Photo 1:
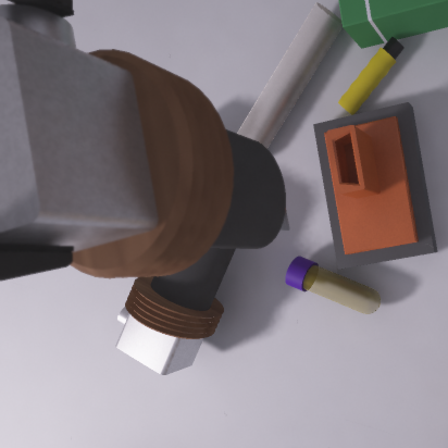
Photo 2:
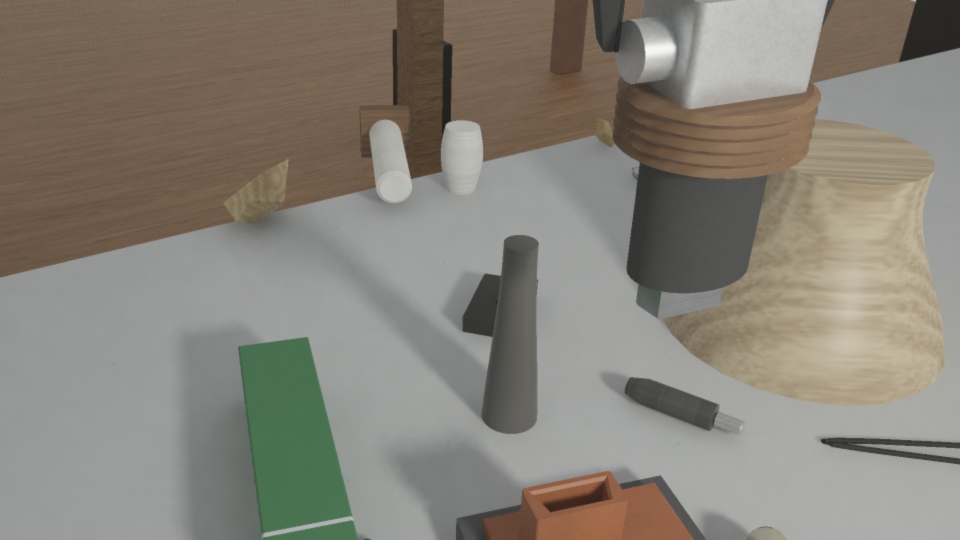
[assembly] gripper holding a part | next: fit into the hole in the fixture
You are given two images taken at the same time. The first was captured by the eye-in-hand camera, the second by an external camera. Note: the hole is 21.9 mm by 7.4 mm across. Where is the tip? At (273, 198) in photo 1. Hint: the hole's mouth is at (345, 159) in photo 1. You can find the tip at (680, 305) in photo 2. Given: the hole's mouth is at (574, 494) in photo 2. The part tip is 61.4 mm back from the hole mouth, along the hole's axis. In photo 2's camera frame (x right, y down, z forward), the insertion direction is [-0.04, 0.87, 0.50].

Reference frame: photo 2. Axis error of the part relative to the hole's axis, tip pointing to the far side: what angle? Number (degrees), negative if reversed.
+4

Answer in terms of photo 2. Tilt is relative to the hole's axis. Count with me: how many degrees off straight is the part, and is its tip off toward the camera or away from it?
4 degrees, away from the camera.

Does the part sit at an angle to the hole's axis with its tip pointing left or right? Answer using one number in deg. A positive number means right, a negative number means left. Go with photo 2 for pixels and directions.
+1
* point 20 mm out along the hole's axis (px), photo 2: (581, 439)
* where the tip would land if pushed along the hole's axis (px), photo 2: (648, 487)
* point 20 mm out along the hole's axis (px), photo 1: (326, 151)
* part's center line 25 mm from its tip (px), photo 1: (218, 187)

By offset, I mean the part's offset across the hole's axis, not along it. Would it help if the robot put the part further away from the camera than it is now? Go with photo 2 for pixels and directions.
No
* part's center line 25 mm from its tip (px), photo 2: (695, 218)
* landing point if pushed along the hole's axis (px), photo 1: (347, 210)
